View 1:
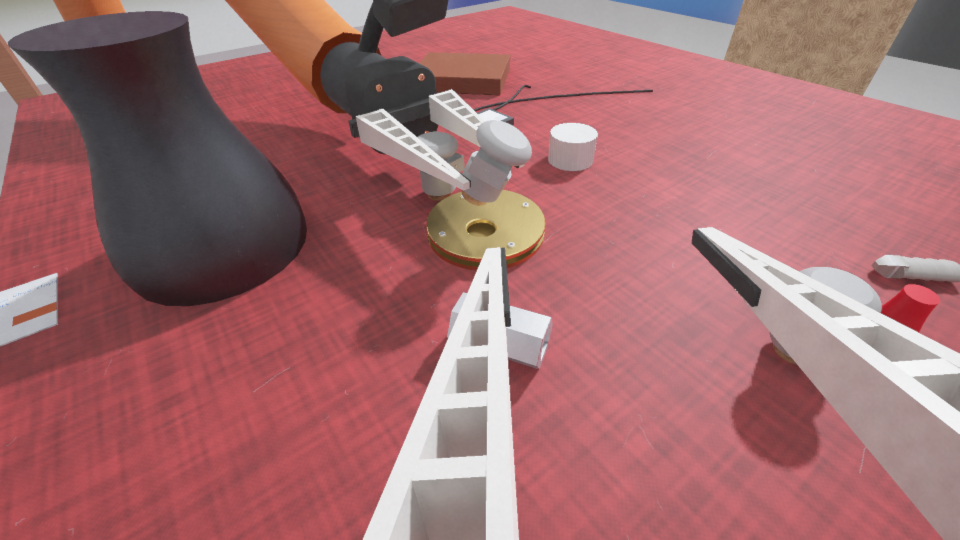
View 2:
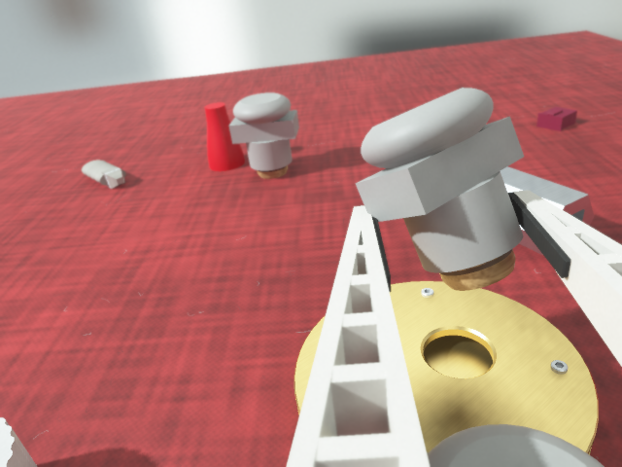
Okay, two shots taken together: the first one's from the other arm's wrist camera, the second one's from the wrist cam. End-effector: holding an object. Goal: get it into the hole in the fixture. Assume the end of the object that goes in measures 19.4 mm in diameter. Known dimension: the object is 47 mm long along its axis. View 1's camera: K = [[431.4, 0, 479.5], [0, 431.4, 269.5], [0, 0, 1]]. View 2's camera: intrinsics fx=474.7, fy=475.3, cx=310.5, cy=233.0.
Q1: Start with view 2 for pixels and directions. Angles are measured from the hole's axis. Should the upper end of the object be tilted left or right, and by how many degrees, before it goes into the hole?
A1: Right, 23 degrees

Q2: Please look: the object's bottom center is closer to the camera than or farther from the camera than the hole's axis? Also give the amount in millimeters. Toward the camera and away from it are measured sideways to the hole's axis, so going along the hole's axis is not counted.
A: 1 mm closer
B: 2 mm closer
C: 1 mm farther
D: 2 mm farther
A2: D

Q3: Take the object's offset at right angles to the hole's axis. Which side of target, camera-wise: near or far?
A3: Far.

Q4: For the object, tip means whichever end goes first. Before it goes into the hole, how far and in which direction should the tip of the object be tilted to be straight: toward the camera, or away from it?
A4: 14° away from the camera

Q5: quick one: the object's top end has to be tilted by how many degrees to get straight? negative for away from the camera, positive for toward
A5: +14°

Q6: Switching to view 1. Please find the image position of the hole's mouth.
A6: (481, 227)

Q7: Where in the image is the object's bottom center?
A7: (474, 196)

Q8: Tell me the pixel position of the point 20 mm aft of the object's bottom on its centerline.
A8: (488, 171)

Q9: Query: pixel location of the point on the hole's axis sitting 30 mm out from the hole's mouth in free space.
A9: (480, 188)

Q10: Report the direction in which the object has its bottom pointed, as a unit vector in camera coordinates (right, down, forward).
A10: [-0.42, 0.61, 0.67]

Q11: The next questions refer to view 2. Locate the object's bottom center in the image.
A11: (480, 275)

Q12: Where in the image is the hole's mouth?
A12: (457, 350)

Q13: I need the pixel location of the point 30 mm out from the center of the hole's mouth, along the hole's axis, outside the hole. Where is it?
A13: (462, 266)

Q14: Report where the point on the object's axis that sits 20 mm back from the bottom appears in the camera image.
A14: (454, 206)

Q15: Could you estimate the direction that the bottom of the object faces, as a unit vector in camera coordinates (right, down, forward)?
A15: [0.40, 0.91, 0.14]

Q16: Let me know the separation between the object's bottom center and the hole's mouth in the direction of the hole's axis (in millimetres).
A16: 27

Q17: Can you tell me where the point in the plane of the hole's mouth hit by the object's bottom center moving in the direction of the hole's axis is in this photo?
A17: (474, 349)

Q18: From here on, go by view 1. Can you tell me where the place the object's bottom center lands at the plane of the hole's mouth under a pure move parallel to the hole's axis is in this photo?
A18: (475, 230)
